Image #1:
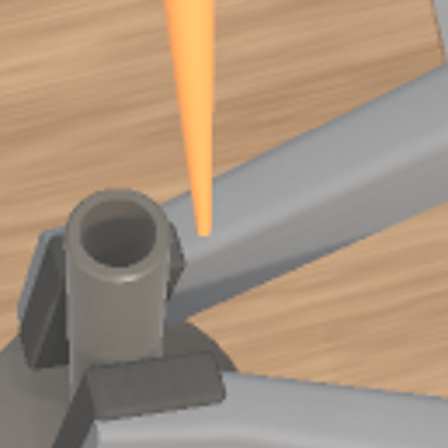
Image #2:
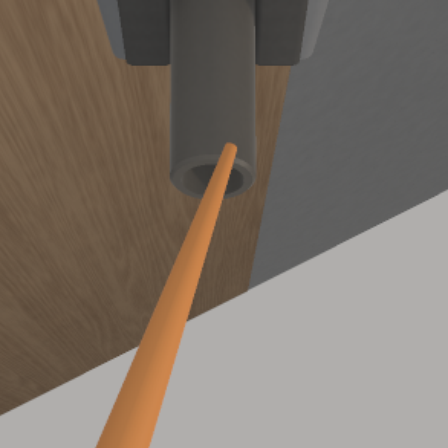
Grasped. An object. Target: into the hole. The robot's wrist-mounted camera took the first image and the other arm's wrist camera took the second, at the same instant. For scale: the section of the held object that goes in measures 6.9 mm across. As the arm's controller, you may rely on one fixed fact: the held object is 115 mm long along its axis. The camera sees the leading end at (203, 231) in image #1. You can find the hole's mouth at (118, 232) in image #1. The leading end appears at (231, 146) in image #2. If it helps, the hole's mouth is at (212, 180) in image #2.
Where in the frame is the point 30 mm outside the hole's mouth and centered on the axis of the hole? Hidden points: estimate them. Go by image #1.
(122, 53)
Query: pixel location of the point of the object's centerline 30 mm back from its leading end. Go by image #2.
(139, 400)
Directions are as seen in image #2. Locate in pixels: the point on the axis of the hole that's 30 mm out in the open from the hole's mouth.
(212, 423)
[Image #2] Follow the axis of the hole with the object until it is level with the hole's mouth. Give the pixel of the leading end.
(231, 143)
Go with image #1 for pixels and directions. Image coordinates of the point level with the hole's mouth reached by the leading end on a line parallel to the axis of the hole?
(203, 232)
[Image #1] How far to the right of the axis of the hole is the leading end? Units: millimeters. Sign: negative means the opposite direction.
8
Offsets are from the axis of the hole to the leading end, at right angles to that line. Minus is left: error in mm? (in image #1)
8 mm
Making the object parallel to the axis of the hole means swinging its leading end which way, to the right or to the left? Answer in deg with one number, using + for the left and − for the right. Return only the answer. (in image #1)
7
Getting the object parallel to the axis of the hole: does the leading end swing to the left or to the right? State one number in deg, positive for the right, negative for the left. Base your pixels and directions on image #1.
-7
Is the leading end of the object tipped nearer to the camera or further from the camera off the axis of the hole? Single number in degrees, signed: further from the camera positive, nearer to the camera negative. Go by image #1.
-18
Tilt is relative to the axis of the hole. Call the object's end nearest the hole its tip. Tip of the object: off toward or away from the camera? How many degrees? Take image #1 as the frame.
Toward, 18°
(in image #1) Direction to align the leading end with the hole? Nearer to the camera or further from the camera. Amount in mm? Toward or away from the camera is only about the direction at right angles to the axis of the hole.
Nearer, 1 mm
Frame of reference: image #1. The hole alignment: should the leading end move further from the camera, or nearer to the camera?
Nearer
